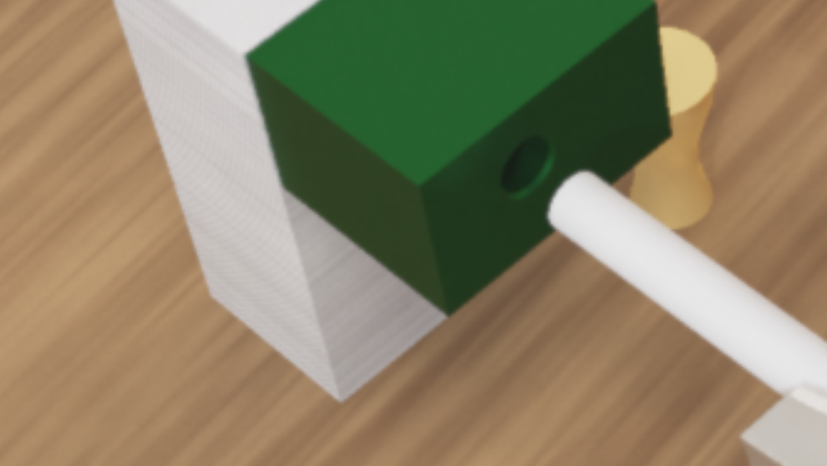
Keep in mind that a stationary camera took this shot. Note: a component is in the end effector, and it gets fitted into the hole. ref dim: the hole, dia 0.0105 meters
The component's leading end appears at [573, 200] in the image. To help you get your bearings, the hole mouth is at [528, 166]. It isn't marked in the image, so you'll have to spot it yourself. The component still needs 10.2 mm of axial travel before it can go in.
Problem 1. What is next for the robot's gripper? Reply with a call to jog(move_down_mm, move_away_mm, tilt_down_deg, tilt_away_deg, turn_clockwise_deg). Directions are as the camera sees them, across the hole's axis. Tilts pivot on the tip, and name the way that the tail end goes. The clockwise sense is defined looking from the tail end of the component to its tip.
jog(-0.1, -0.1, 0, 0, 0)
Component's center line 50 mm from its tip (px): [808, 371]
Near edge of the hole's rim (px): [513, 156]
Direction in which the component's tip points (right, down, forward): [-0.71, -0.52, 0.49]
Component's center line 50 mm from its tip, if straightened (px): [808, 371]
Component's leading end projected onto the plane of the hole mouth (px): [528, 167]
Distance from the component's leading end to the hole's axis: 0 mm
